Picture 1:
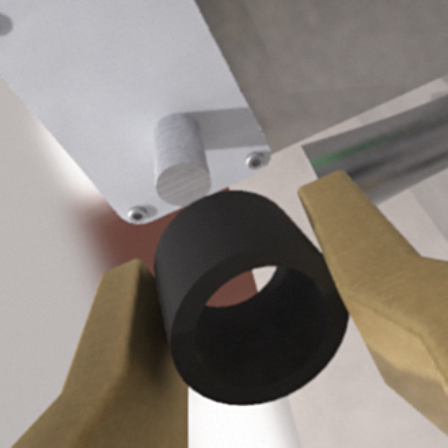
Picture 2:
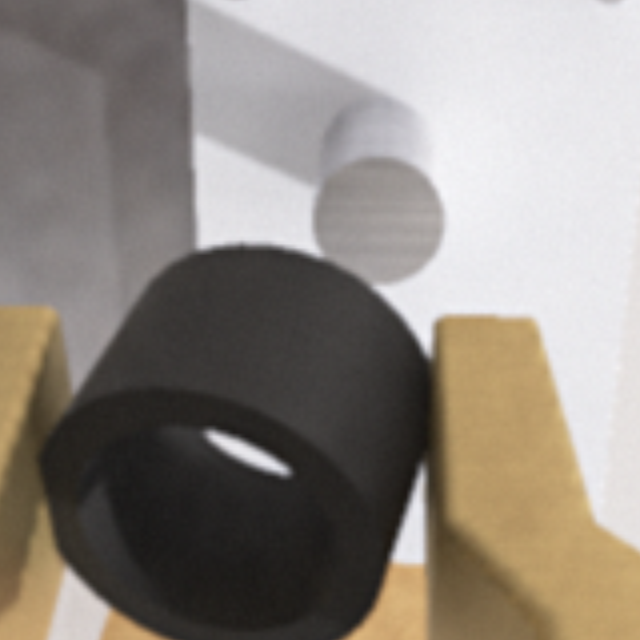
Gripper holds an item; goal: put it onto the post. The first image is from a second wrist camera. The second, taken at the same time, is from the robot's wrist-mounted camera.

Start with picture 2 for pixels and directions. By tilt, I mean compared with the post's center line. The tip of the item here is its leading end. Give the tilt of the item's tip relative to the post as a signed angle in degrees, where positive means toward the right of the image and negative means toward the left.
+12°
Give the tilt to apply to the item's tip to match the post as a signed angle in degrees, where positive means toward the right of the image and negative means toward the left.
-12°
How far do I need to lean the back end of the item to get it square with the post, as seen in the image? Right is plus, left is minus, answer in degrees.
12°
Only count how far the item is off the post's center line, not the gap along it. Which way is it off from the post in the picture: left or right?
Left
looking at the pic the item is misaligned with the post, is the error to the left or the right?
to the left
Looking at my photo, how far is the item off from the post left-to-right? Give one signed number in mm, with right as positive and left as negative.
-7.8 mm
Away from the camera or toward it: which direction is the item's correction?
Toward the camera.
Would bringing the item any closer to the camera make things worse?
No
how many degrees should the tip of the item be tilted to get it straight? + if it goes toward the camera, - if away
-13°
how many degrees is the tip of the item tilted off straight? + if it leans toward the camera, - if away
+13°
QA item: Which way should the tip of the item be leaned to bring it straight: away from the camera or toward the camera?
The tip should be leaned 13° away from the camera.
